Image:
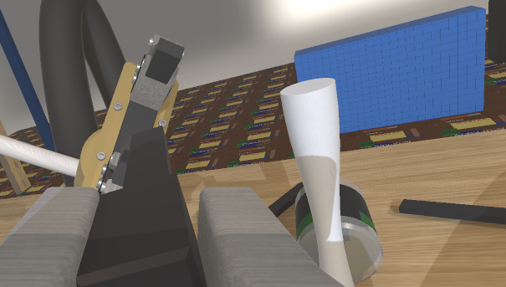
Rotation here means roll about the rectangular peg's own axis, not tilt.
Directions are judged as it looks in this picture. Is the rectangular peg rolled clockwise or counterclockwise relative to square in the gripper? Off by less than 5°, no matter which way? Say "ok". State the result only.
counterclockwise

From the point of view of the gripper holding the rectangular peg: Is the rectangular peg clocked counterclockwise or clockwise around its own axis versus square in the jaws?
counterclockwise

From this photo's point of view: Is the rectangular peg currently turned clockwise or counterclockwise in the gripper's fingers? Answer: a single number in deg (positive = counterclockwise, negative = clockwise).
17
